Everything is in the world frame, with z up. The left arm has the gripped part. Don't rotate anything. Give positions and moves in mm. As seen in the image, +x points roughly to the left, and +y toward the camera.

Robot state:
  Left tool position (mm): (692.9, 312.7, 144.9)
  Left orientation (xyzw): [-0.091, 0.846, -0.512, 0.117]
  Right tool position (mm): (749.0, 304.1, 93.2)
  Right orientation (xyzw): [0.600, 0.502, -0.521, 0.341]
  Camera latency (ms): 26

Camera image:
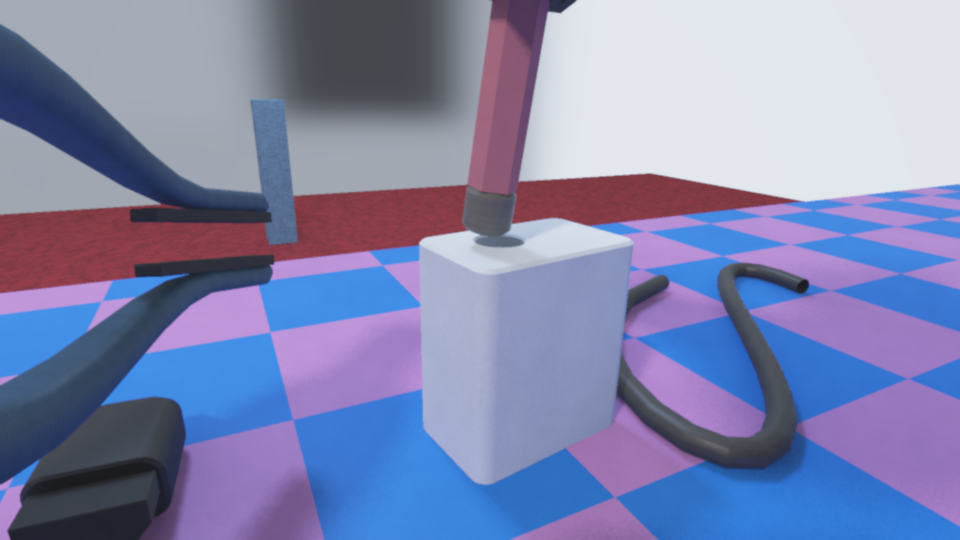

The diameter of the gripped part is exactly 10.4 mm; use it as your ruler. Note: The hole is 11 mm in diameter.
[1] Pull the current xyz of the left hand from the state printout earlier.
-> (692.9, 312.7, 144.9)

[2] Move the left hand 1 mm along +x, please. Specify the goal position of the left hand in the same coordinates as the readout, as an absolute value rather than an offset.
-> (693.9, 312.7, 144.9)
